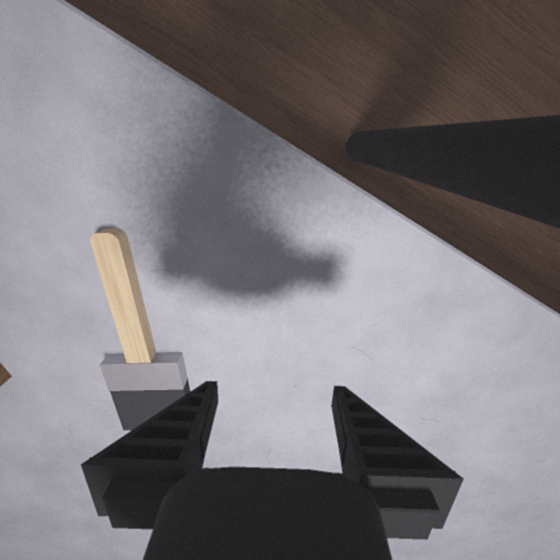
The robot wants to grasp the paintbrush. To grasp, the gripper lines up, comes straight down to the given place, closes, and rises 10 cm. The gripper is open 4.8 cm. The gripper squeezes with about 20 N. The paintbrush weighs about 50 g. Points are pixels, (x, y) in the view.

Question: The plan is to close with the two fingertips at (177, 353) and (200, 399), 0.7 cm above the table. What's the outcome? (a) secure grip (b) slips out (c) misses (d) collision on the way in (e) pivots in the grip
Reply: b
